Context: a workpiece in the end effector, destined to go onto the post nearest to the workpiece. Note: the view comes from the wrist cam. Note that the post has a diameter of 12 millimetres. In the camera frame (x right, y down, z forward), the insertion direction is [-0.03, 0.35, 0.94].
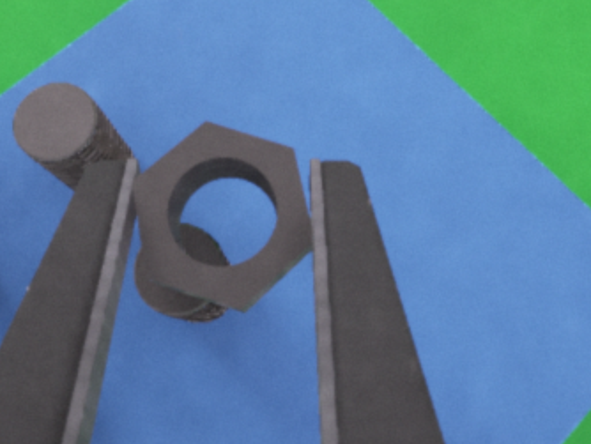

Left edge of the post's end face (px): (133, 268)

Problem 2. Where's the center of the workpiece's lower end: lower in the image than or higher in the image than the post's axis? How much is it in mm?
5 mm higher

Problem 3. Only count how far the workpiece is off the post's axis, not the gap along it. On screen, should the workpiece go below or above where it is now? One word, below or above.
below

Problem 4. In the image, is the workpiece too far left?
No
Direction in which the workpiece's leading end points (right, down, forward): [-0.03, 0.35, 0.94]
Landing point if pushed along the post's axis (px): (229, 226)
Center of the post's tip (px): (178, 268)
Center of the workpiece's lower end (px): (228, 225)
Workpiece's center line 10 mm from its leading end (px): (222, 210)
